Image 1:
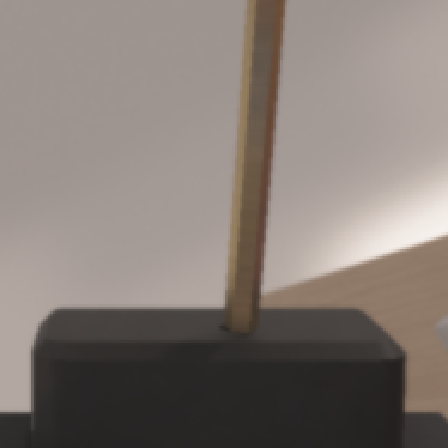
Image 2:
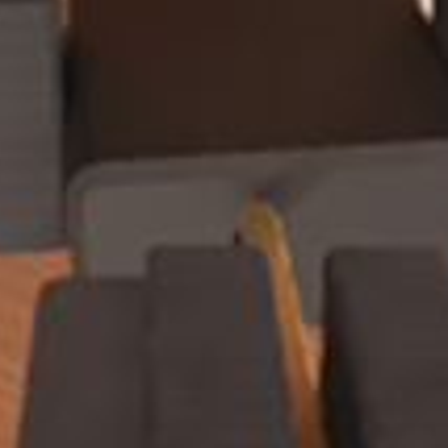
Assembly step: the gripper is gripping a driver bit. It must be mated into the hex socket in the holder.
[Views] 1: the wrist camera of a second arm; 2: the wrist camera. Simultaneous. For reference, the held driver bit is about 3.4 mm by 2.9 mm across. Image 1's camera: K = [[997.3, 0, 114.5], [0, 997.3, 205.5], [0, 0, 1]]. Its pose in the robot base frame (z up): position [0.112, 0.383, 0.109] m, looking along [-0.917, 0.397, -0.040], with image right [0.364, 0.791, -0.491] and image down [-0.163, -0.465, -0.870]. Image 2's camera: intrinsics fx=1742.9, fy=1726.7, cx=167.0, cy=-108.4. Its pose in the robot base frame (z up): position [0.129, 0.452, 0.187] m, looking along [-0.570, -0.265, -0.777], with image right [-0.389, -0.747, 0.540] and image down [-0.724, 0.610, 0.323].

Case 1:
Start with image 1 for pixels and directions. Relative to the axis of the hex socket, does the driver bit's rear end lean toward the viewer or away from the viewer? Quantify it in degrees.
Toward, 11.3°
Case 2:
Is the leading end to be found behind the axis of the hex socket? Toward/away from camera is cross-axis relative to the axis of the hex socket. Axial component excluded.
No
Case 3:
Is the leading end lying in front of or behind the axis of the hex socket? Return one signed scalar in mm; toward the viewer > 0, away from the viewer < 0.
+2.2
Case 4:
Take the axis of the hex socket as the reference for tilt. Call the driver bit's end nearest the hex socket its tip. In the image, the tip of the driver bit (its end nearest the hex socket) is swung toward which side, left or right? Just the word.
left
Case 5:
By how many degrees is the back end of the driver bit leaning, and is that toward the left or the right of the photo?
3.3°, toward the right.
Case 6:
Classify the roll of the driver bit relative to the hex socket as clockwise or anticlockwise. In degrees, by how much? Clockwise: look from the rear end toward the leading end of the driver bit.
Hard to tell from this view: probably between 31.0° clockwise and 3.0° clockwise. A closer look or another angle would help.
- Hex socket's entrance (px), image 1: (237, 326)
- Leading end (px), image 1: (240, 327)
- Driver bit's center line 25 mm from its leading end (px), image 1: (260, 72)
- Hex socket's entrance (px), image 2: (258, 237)
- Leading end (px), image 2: (258, 216)
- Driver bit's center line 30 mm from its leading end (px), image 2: (287, 369)
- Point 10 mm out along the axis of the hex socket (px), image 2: (271, 305)
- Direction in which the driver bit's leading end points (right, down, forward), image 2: [-0.01, -0.14, 0.99]
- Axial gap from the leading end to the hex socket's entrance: 0.4 mm
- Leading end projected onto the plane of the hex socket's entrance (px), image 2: (257, 214)
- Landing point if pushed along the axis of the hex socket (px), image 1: (240, 332)
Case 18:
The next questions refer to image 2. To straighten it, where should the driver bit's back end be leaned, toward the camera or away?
It should be leaned away from the camera.
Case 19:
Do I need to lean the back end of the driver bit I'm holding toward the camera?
No.
